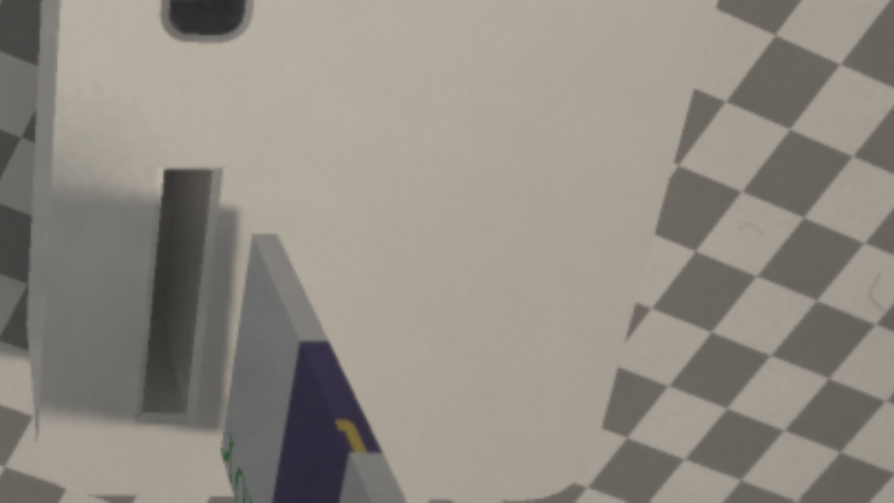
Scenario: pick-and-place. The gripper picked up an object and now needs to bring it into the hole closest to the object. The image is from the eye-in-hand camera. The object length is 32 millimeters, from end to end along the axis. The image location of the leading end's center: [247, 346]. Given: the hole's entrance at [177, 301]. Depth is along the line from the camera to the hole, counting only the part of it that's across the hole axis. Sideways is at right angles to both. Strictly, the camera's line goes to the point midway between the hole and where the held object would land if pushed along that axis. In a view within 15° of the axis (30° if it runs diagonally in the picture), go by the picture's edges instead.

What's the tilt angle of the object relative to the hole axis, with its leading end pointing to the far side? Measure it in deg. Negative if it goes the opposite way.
-2
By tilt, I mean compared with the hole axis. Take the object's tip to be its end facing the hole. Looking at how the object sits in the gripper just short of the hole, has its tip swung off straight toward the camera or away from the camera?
Its tip has swung 2° toward the camera.
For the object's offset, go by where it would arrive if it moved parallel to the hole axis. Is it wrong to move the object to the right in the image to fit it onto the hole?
Yes
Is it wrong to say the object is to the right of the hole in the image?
No
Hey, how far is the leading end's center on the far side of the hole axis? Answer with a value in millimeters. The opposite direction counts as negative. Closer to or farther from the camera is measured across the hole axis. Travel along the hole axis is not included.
4.7
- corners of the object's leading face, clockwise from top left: [251, 232], [276, 232], [243, 449], [220, 449]
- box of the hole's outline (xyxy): [143, 172, 214, 419]
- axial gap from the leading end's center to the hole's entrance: 2.2 mm
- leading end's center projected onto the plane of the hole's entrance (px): [240, 328]
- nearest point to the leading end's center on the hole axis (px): [182, 319]
